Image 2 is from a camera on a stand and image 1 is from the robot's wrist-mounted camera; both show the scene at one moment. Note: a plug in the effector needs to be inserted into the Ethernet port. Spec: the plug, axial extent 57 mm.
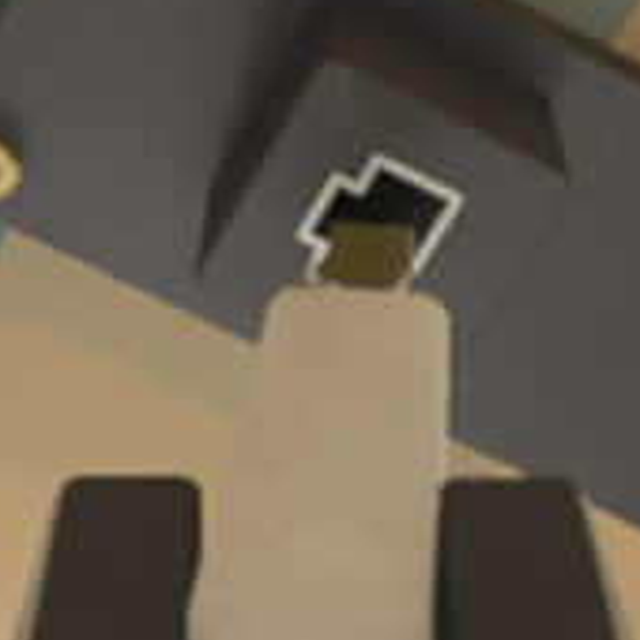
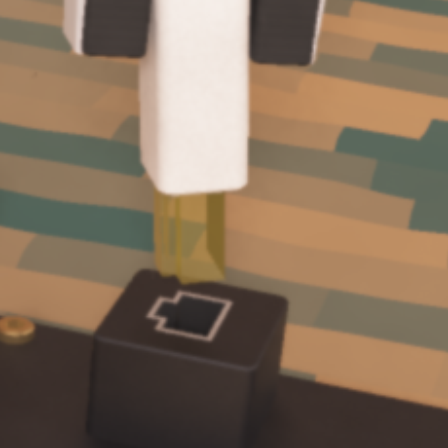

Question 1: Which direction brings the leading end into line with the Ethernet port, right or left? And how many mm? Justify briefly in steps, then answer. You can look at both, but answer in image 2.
Leading end at (194, 267), Ethernet port at (194, 315)
Gap along the axis ≈ 8.4 mm
Pushed straight in, it lands at (188, 316)
Its miss has a component of 5.5 px left
Scale that way ≈ 6.55 px/mm
Offset = 5.5 / 6.55 = 0.8 mm
Final answer: right, 0.8 mm
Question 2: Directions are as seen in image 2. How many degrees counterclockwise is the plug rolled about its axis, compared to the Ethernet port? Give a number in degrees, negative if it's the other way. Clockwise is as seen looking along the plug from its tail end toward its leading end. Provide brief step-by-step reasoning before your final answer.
Across its leading end, its midline runs from (165, 270) to (222, 264)
Matched to the Ethernet port, that would run from (165, 264) to (222, 270)
So it's rolled about 28° counterclockwise
Final answer: 28
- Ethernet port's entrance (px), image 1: (381, 237)
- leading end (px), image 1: (372, 288)
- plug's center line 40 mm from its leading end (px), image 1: (324, 595)
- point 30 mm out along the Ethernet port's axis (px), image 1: (390, 444)
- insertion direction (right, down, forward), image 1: [0.04, -0.31, 0.95]
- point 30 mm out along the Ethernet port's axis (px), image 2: (213, 133)
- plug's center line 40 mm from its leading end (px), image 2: (192, 9)
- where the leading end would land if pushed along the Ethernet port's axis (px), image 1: (371, 238)
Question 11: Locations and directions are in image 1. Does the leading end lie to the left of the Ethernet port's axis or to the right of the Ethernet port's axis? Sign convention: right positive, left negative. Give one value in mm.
-0.9
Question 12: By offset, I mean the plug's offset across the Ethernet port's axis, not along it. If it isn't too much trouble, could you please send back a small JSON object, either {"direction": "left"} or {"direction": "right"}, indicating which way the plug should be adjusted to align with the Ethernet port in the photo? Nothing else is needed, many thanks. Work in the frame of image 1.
{"direction": "right"}
